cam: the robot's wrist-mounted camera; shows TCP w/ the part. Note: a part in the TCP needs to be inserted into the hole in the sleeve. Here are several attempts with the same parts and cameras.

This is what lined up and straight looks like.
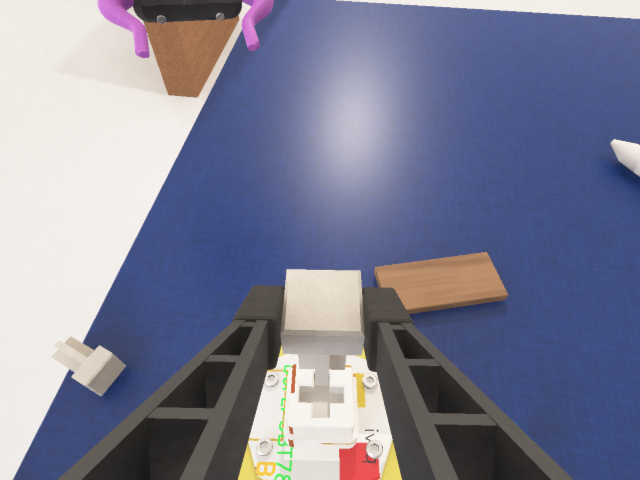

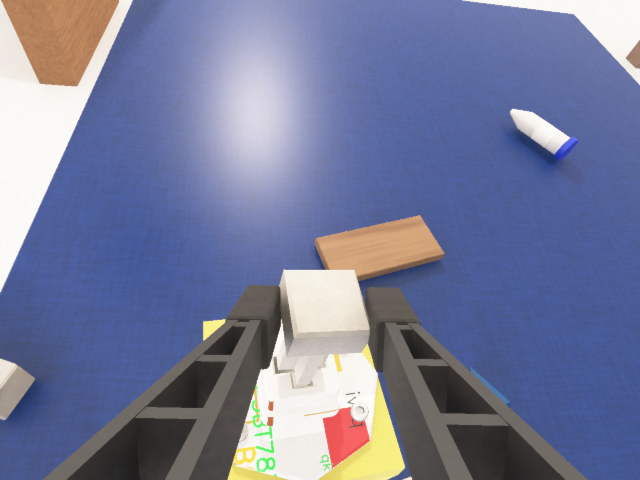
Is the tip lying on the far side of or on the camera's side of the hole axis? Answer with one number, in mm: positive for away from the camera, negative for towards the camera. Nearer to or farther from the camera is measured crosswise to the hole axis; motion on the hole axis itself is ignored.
-1.8
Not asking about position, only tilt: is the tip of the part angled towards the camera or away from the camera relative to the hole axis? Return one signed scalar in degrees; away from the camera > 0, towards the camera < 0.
-1
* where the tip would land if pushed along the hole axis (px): (299, 366)
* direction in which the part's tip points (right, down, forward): [-0.24, 0.67, 0.71]

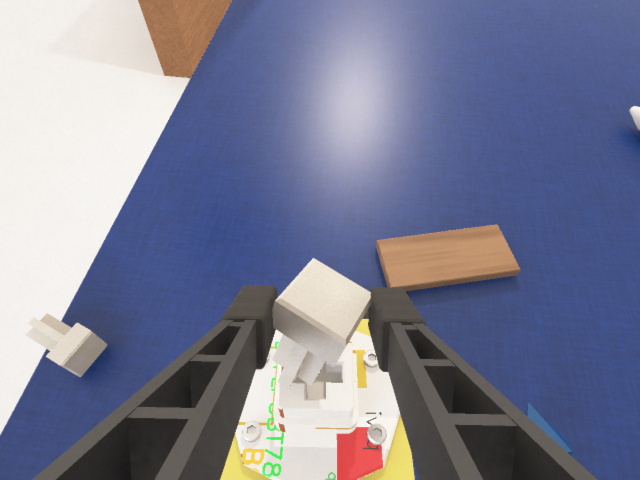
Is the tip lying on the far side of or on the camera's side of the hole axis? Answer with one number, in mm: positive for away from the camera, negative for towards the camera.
0.9
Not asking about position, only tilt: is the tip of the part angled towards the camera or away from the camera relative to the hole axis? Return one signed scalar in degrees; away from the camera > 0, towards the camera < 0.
-6
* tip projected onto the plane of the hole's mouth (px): (295, 371)
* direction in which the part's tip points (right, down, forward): [-0.29, 0.72, 0.63]
